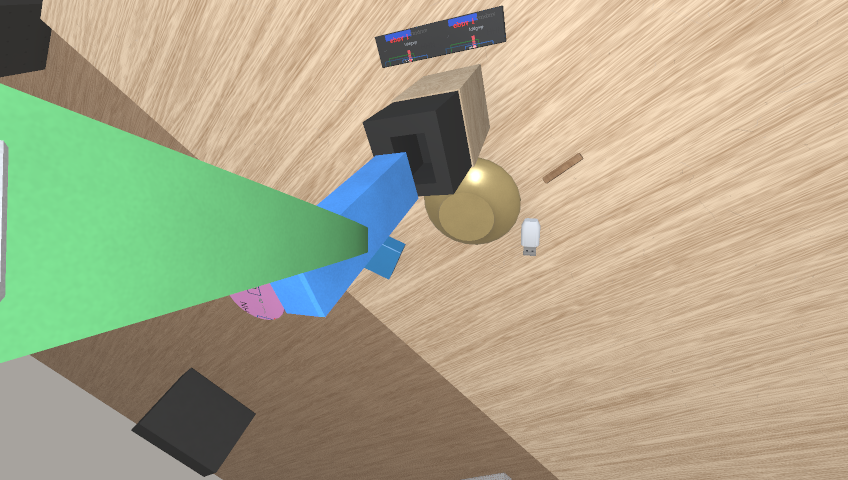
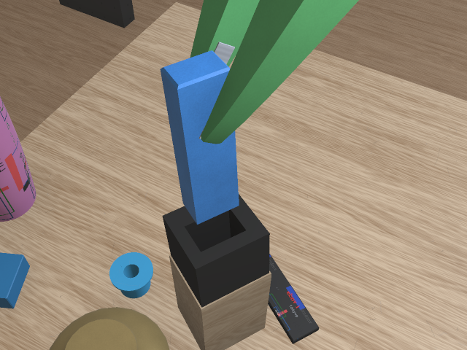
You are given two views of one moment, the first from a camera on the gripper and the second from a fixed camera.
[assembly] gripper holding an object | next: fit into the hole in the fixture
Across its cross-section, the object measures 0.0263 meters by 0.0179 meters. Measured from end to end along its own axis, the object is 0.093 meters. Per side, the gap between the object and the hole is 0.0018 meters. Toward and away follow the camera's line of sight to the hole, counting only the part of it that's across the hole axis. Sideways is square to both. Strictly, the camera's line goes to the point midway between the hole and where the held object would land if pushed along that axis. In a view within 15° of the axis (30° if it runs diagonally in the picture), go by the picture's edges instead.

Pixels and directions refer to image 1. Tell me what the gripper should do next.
It's lined up and straight, so guide it straight in.
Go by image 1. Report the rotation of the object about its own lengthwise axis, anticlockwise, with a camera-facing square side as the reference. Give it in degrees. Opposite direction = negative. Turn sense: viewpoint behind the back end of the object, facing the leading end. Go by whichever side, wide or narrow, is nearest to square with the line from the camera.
-35
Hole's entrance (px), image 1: (413, 160)
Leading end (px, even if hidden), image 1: (398, 176)
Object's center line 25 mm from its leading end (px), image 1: (377, 198)
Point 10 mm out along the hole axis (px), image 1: (406, 167)
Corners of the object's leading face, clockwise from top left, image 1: (379, 156), (405, 153), (416, 195), (391, 197)
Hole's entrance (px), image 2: (215, 228)
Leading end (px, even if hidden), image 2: (211, 205)
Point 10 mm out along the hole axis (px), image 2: (213, 217)
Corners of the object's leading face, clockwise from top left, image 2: (186, 205), (223, 189), (236, 206), (198, 223)
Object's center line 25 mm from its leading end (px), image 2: (207, 175)
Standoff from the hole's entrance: 19.9 mm
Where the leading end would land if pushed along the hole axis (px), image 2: (213, 227)
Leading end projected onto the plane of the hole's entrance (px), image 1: (412, 161)
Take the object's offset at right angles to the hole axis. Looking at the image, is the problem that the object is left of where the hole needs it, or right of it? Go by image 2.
It's left of it.
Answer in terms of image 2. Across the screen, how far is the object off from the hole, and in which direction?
0.9 mm to the left
